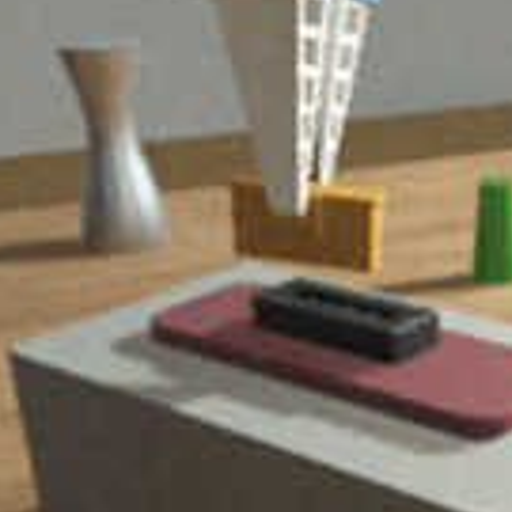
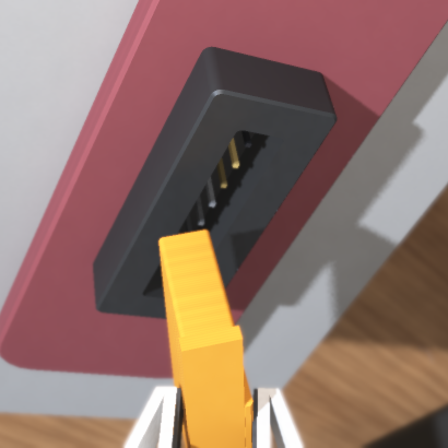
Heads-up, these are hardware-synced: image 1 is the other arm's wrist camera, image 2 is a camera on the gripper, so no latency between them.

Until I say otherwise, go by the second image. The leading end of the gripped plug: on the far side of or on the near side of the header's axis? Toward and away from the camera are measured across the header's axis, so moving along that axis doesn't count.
Far side

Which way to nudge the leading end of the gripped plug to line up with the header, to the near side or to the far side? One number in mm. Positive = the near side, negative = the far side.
9.8

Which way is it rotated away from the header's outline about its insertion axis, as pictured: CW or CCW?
CCW

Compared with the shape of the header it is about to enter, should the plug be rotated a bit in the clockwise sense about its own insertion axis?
Yes
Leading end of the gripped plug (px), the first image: x=306, y=260
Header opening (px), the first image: x=342, y=302
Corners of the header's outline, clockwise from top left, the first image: x=279, y=293, x=298, y=285, x=408, y=312, x=390, y=321
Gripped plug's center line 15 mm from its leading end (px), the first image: x=305, y=203
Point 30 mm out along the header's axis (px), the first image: x=334, y=183
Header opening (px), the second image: x=208, y=222
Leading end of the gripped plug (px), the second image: x=190, y=320
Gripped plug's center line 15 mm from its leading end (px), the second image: x=211, y=408
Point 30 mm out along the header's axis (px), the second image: x=242, y=411
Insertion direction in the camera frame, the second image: [-0.20, -0.71, 0.68]
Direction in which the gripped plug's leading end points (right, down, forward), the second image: [-0.26, -0.63, 0.73]
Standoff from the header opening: 9.2 mm
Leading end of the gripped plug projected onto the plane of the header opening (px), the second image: x=183, y=268
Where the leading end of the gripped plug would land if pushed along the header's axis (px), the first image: x=309, y=294

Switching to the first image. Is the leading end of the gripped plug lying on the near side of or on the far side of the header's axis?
Far side
